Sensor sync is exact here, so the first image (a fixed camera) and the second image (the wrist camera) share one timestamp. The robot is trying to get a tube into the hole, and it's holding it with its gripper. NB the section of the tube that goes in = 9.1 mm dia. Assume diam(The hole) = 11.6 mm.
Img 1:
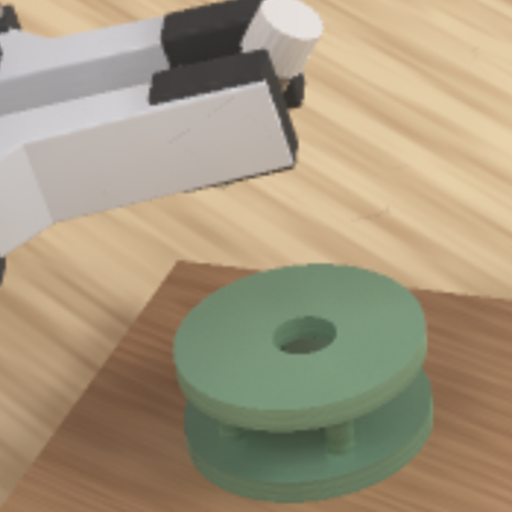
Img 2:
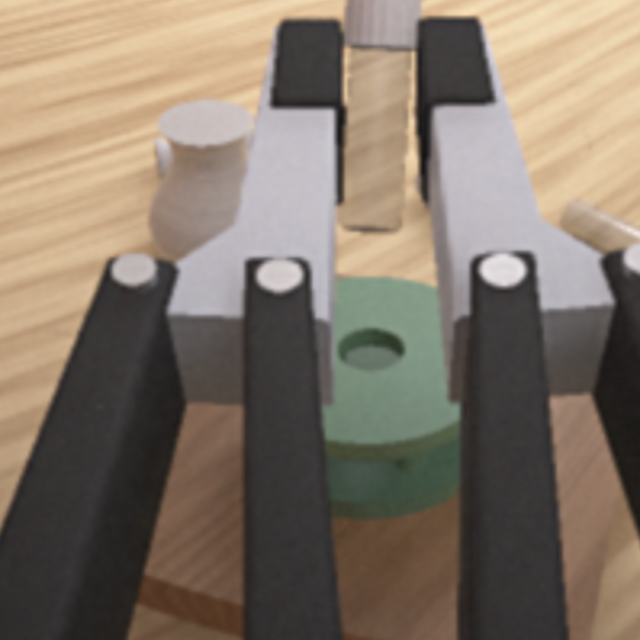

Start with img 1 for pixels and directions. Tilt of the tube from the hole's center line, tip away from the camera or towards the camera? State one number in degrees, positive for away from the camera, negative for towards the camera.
+9
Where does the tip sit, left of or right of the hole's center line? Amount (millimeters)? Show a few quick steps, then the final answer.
Tip at (210, 172), hole at (304, 335)
Gap along the axis ≈ 35.3 mm
Pushed straight in, it lands at (232, 339)
Its miss has a component of 71.5 px left
Scale that way ≈ 5.7 px/mm
Offset = 71.5 / 5.7 = 12.5 mm
Answer: 12.5 mm left
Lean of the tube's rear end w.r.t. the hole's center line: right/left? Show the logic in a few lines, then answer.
Tip at (210, 172)
30 mm back along its center line: (279, 43)
If it were straight, that would be at (191, 22)
The difference has a component of 84.6 px right
At about 6.02 px/mm, that's 84.6 / 6.02 = 14.1 mm
Its rear end leans asin(14.1 / 30) = 28° that way, so its tip points left
Answer: Right
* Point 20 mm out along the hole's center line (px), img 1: (293, 241)
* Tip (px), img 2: (369, 230)
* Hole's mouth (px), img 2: (371, 349)
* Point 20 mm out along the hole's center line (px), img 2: (370, 260)
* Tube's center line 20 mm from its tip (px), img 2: (378, 95)
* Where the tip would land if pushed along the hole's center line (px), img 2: (371, 398)
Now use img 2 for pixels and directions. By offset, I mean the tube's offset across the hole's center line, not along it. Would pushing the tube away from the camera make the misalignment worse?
No
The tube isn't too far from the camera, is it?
No, it isn't.
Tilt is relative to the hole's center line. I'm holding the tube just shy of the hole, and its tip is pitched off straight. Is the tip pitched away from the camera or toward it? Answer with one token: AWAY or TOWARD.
TOWARD
